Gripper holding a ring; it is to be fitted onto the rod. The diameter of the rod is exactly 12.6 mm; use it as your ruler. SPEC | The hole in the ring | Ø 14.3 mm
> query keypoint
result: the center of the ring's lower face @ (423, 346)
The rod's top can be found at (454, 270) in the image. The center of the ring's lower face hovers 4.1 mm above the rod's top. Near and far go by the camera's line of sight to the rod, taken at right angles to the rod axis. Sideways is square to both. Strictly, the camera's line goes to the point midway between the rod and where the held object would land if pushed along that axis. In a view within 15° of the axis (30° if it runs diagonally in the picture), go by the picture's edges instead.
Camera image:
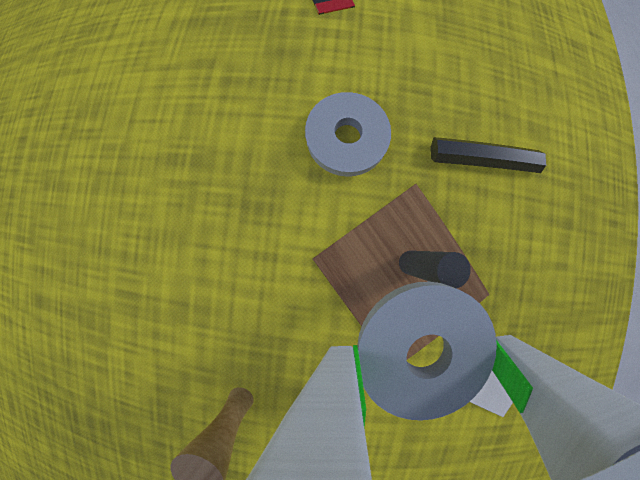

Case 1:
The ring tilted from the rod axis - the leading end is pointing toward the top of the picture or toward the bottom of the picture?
Up
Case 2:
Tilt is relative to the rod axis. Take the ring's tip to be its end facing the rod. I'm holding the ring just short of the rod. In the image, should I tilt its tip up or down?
Down
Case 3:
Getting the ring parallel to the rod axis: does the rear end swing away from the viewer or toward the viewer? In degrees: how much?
Away, 4 deg
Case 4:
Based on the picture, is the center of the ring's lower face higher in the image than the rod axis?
No
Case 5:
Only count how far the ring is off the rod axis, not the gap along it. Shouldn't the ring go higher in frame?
Yes
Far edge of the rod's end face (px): (468, 278)
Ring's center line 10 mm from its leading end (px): (429, 356)
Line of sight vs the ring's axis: 20 deg
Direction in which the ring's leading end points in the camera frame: [0.11, 0.02, 0.99]
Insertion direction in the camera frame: [0.02, 0.02, 1.00]
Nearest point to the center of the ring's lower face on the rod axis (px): (458, 271)
